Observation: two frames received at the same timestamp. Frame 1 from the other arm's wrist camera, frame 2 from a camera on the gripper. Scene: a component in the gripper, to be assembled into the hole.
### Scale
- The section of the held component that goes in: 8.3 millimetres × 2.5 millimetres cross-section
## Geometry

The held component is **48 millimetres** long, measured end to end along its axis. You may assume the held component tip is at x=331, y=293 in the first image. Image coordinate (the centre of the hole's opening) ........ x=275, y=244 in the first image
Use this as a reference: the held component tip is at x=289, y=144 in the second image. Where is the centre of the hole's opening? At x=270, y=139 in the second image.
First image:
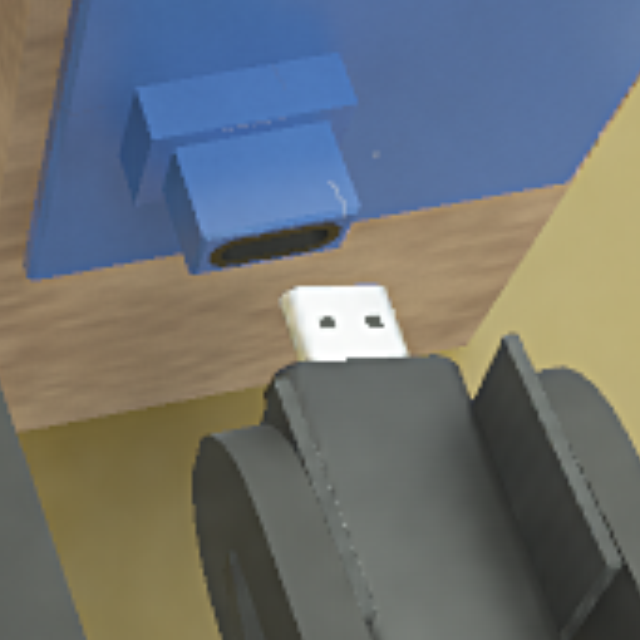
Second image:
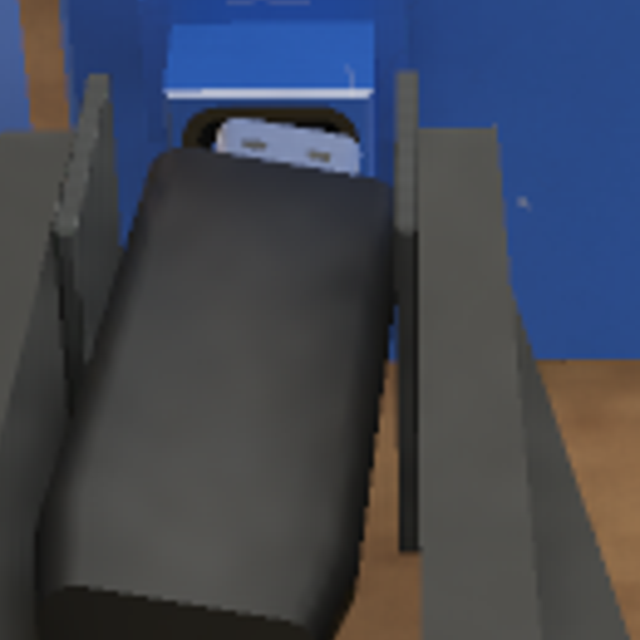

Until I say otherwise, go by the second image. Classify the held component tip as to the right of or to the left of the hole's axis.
Right

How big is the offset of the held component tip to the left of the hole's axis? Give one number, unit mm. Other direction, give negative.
-1.2

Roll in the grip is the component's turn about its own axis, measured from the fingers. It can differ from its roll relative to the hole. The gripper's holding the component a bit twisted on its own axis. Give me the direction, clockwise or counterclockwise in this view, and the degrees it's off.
Clockwise, 9.6°

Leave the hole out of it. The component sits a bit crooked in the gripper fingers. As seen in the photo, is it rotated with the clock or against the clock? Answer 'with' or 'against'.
with

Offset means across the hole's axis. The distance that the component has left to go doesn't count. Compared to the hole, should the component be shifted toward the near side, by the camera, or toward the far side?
Toward the far side, 4.1 mm.

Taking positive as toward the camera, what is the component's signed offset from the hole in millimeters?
+4.1 mm

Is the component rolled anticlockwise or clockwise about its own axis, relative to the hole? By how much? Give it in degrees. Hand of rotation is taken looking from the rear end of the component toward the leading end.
9.4° clockwise

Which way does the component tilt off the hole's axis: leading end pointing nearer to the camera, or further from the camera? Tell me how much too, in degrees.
7.0° further

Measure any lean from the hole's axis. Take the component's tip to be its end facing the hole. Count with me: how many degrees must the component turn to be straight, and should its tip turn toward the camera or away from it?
7.0 degrees, toward the camera.
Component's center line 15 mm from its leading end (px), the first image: x=393, y=474
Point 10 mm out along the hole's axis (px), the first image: x=316, y=362
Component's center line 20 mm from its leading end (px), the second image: x=250, y=317
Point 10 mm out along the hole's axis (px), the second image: x=263, y=236
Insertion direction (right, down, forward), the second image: [0.00, -0.57, 0.82]
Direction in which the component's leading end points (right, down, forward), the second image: [0.06, -0.46, 0.89]
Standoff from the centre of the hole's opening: 6.5 mm
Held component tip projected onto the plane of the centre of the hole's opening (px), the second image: x=293, y=83
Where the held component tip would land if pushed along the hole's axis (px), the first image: x=304, y=217

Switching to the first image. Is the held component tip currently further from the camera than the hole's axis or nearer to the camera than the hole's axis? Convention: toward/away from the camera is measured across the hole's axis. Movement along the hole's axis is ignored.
Nearer

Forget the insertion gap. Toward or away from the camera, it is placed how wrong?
Too much toward the camera
